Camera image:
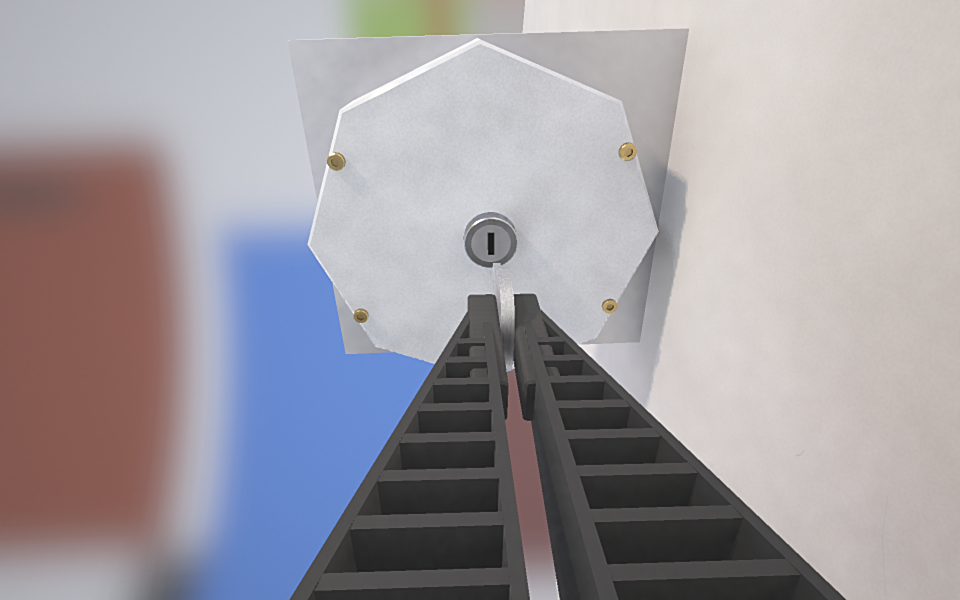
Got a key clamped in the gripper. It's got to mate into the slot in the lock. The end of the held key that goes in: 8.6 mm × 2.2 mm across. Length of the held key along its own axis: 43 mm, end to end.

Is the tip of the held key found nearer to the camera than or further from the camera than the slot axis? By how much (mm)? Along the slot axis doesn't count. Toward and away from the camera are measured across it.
1.8 mm nearer
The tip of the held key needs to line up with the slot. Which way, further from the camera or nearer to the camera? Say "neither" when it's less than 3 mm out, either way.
neither
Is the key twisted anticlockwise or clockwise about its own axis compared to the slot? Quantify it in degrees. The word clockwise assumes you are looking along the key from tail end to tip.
2 deg clockwise
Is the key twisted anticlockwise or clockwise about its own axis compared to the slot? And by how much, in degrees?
2 deg clockwise
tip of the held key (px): [495, 271]
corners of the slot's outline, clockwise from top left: [487, 232], [494, 232], [494, 254], [487, 255]
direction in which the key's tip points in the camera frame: [-0.03, -0.47, 0.88]
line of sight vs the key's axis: 25 deg
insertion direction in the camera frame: [-0.03, -0.48, 0.88]
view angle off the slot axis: 22 deg
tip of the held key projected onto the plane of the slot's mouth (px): [490, 239]
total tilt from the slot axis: 1 deg
